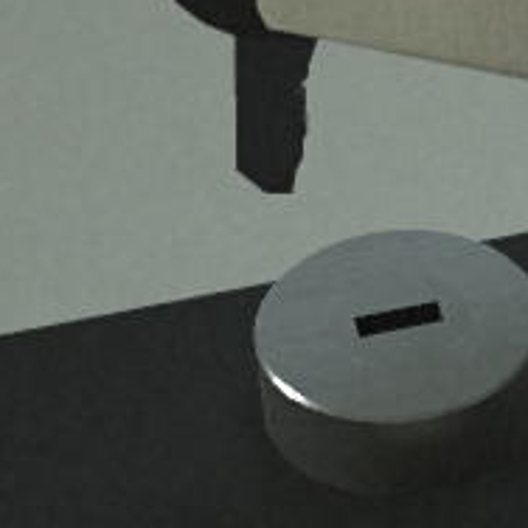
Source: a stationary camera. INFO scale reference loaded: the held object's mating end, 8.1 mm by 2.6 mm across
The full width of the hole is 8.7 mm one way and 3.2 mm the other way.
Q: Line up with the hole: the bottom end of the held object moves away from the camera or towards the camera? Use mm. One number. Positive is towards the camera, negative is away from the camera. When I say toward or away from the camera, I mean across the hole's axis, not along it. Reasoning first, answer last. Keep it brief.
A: Tip at (279, 185), hole at (398, 319)
Gap along the axis ≈ 20.4 mm
Pushed straight in, it lands at (297, 343)
Its miss has a component of 13.1 px towards the camera
Scale that way ≈ 6.64 px/mm
Offset = 13.1 / 6.64 = 2.0 mm
So: -2.0

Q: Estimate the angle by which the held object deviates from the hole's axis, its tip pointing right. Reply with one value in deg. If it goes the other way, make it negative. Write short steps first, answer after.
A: Tip at (279, 185)
10 mm back along its center line: (279, 103)
If it were straight, that would be at (270, 102)
The difference has a component of 9.3 px right
At about 10.87 px/mm, that's 9.3 / 10.87 = 0.9 mm
Its back end leans asin(0.9 / 10) = 5° that way, so its tip points left
So: -5

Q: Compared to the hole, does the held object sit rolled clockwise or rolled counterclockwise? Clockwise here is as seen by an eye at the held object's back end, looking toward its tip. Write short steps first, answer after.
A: Across its tip, its midline runs from (266, 185) to (292, 185)
Matched to the hole, that would run from (267, 187) to (292, 184)
So it's rolled about 10° clockwise
So: Clockwise

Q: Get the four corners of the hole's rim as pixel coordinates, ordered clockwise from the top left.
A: (353, 318), (437, 301), (444, 321), (359, 338)

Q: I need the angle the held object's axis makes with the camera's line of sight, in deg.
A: 50 degrees

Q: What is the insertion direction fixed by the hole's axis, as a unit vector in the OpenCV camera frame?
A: [-0.02, 0.79, 0.61]
